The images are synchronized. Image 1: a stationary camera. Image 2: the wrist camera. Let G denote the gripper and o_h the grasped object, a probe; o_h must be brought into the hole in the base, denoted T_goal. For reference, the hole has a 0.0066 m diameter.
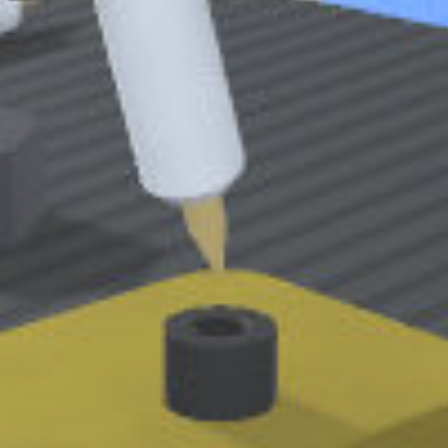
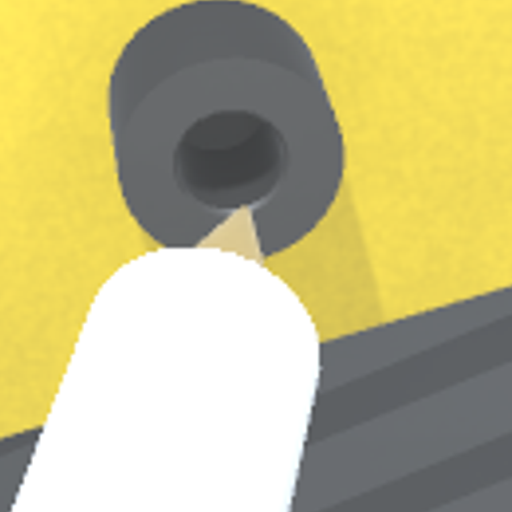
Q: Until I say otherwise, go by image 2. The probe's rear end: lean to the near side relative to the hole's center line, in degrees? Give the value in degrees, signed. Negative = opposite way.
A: 0
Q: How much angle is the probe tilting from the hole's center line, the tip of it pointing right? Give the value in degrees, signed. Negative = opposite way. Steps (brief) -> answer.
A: Tip at [244, 211]
20 mm back along its center line: [184, 406]
If it were straight, that would be at [289, 389]
The difference has a component of 106.2 px left
At about 19.58 px/mm, that's 106.2 / 19.58 = 5.4 mm
Its rear end leans asin(5.4 / 20) = 16° that way, so its tip points right
Answer: 16
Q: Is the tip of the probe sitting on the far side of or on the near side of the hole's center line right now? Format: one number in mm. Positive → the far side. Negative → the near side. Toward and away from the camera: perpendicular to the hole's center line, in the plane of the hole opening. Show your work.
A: Image 2: tip at [244, 211], hole at [231, 162]
Image 1: tip at [219, 275], hole at [219, 325]
Let g be the gap along the axis, d the offset away from image 2's camera, and s the offset to the right in image 2
s ≈ 0.0 mm
In image 2 it looks 3.0 mm out along the axis: 0.44 g + 0.9 d = 3.0
In image 1 it looks 6.2 mm out along the axis: 0.93 g - 0.28 d + 0.23 s = 6.2
Solving: g = 6.7 mm, d = 0.1 mm
Answer: 0.1
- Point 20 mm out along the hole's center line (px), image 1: [219, 170]
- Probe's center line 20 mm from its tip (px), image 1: [183, 132]
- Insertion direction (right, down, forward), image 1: [0.00, 0.93, 0.38]
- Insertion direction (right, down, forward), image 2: [-0.03, -0.35, 0.94]
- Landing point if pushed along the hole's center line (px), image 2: [231, 163]
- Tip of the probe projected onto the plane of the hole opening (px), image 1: [220, 325]
